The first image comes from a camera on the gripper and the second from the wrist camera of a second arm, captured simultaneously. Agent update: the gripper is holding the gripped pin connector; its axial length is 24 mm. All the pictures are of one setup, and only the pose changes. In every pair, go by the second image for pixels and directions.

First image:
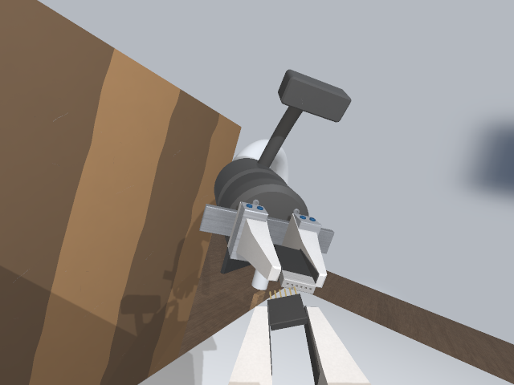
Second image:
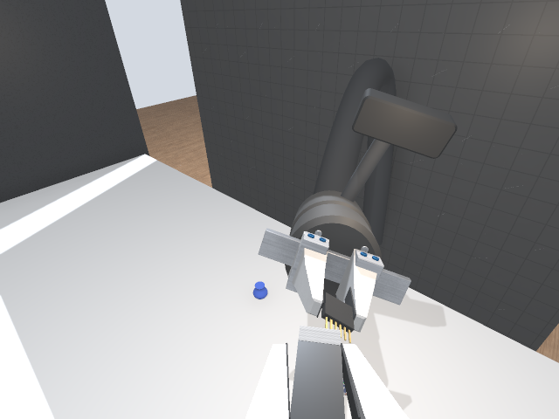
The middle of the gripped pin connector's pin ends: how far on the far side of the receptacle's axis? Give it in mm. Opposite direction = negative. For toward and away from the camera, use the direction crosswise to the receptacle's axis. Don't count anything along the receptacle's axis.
3.5
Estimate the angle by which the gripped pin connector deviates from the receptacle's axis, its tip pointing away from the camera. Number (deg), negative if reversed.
-2
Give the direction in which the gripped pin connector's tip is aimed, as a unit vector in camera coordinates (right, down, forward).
[-0.16, 0.36, -0.92]

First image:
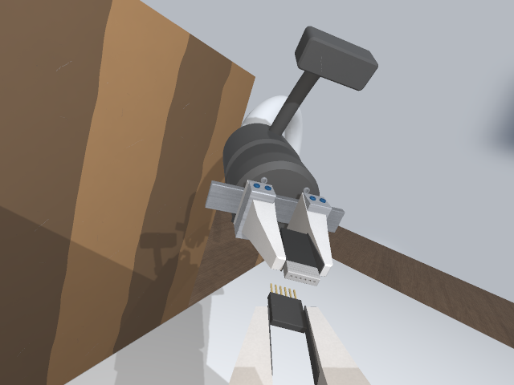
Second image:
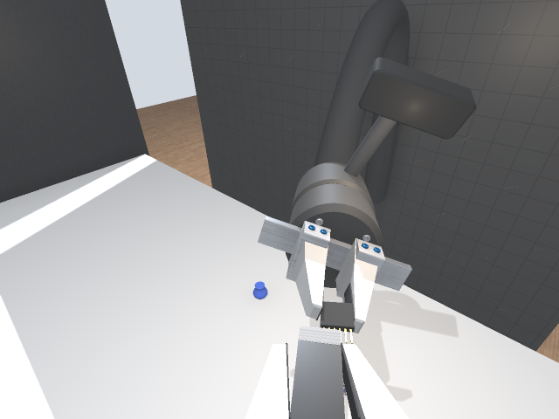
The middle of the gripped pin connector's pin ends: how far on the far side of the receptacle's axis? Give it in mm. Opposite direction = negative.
7.3
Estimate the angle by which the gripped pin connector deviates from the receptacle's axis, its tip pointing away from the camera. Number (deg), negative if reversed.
2
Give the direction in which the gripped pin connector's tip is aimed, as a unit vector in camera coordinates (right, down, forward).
[-0.14, 0.43, -0.89]

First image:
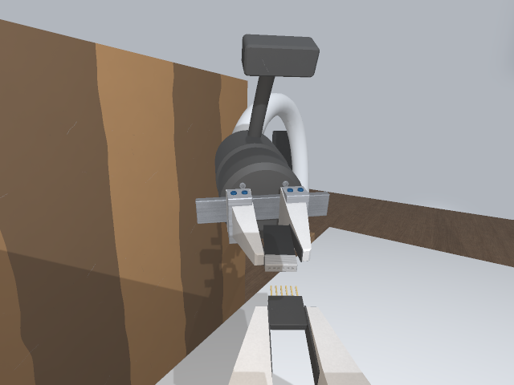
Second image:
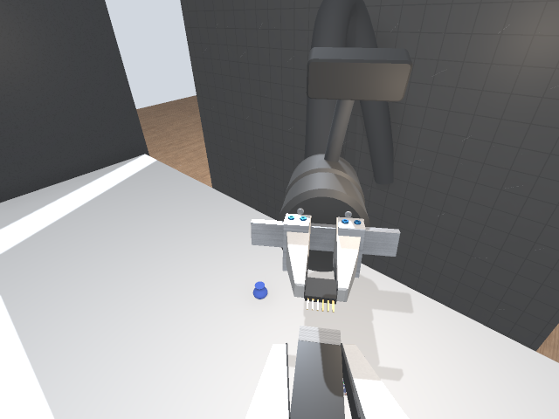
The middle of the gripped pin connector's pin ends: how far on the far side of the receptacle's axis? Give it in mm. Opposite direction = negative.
0.0
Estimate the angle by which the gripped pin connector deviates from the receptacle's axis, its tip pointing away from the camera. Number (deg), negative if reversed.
0
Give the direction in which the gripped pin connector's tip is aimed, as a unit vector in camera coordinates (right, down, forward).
[-0.15, 0.39, -0.91]

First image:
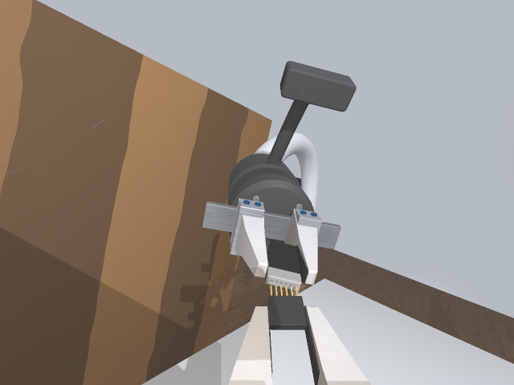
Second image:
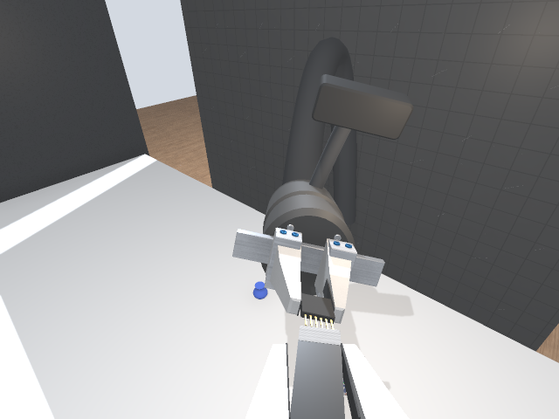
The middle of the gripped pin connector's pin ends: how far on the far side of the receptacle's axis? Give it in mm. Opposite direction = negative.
0.1
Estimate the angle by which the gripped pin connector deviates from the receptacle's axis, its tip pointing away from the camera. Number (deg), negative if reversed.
-7
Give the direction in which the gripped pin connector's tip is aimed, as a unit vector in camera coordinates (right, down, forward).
[-0.03, 0.27, -0.96]
